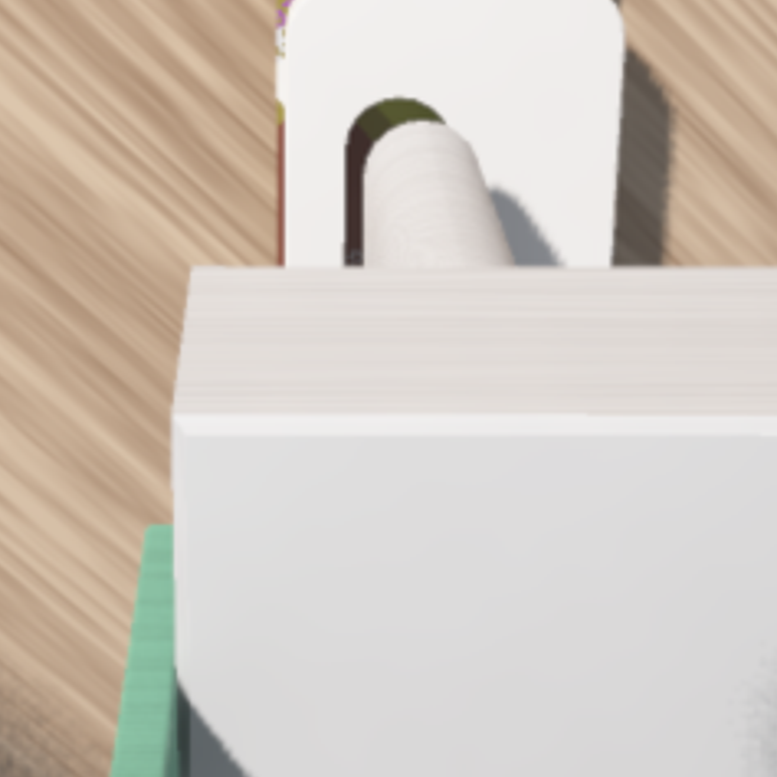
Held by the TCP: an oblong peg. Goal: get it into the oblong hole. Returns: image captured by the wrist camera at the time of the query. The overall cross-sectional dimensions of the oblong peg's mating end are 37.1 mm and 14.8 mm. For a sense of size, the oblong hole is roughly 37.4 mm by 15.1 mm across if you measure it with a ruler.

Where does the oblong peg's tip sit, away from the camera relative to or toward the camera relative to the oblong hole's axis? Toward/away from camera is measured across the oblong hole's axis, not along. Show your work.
Tip at (419, 253), oblong hole at (396, 223)
Gap along the axis ≈ 17.7 mm
Pushed straight in, it lands at (409, 208)
Its miss has a component of 12.2 px toward the camera
Scale that way ≈ 6.66 px/mm
Offset = 12.2 / 6.66 = 1.8 mm
Answer: Toward

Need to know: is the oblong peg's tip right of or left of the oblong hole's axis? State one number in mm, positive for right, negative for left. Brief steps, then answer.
Tip at (419, 253), oblong hole at (396, 223)
Gap along the axis ≈ 17.7 mm
Pushed straight in, it lands at (409, 208)
Its miss has a component of 15.2 px right
Scale that way ≈ 7.09 px/mm
Offset = 15.2 / 7.09 = 2.1 mm
Answer: 2.1

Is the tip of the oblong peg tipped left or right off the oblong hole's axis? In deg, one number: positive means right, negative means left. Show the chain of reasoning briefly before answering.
Tip at (419, 253)
50 mm back along its center line: (457, 431)
If it were straight, that would be at (457, 429)
The difference has a component of 0.5 px left
At about 9.76 px/mm, that's 0.5 / 9.76 = 0.1 mm
Its tail end leans asin(0.1 / 50) = 0° that way
Answer: 0
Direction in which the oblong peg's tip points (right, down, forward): [0.01, -0.28, 0.96]
